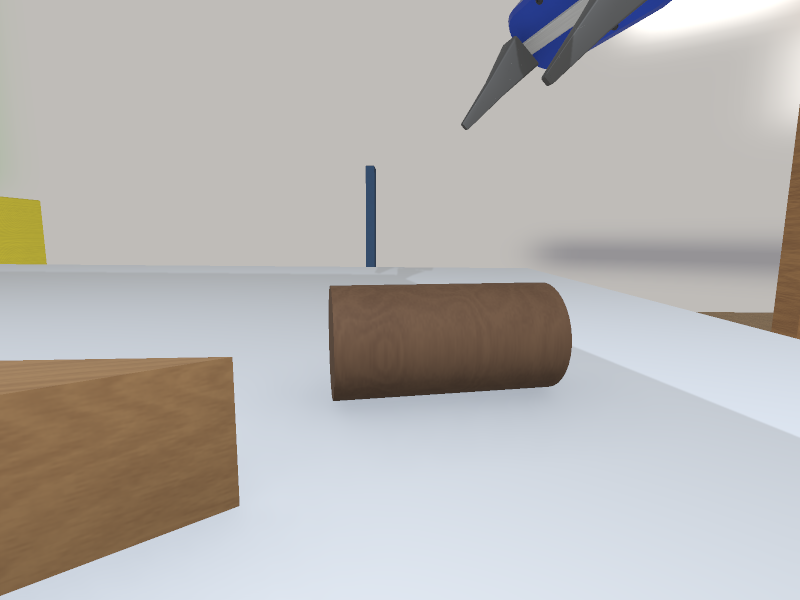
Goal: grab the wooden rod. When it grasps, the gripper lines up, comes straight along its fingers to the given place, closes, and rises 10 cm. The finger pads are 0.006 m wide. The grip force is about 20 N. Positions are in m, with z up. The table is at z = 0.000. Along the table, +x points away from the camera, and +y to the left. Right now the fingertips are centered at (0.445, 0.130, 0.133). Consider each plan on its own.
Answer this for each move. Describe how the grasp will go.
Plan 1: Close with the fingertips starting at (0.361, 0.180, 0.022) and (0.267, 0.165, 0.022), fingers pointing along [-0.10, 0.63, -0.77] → It's held firmly, and lifts cleanly.
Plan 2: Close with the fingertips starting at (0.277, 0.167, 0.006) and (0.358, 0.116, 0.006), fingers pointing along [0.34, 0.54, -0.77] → A finger catches its edge, and pushes it aside.
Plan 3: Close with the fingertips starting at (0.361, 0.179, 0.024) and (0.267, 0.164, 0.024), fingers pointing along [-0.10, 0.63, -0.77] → It's held firmly, and lifts cleanly.
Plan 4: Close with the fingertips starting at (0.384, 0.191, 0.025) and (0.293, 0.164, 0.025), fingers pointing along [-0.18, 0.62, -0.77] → It's held firmly, and lifts cleanly.
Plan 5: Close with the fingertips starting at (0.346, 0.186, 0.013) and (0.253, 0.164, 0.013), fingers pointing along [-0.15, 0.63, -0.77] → It's held firmly, and lifts cleanly.
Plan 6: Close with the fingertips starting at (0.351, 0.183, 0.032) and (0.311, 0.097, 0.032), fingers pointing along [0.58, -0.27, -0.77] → It slips out as the fingers close.
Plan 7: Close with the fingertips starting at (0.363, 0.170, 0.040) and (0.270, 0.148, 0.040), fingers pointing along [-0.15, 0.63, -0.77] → It slips out as the fingers close.
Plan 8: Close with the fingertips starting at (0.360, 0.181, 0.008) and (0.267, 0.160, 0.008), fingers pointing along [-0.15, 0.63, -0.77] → It's held firmly, and lifts cleanly.
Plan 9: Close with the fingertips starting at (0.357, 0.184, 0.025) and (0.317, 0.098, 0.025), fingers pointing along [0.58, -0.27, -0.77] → It slips out of the fingers as they lift.
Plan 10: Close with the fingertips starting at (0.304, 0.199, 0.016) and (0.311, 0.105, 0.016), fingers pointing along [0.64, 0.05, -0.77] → A finger hits the wooden rod on the way in.
